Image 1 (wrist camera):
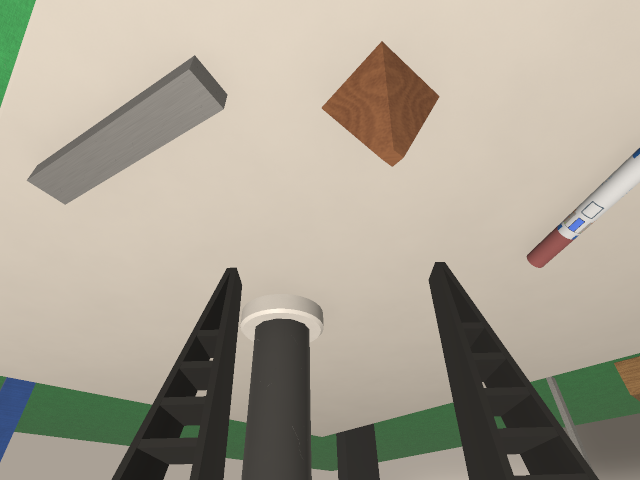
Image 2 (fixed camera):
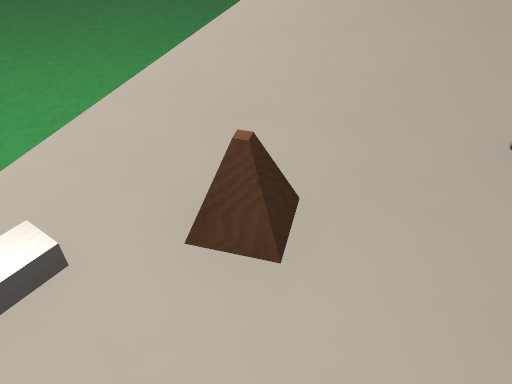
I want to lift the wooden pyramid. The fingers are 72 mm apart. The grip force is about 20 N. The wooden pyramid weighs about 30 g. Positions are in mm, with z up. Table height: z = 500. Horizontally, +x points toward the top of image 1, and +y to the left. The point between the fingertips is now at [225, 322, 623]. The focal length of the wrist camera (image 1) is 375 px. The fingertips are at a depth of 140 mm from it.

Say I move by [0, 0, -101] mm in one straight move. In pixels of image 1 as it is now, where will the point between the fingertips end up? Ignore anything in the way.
[326, 120]

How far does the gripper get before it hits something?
About 71 mm

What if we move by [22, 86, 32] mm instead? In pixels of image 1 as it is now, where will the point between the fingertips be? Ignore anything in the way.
[28, 333]

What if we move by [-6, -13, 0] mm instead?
[369, 281]

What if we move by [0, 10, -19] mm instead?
[307, 235]

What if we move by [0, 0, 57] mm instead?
[346, 443]

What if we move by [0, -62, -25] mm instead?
[479, 220]

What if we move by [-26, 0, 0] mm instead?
[333, 307]

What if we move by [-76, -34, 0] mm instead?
[395, 353]

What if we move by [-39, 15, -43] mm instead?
[300, 248]
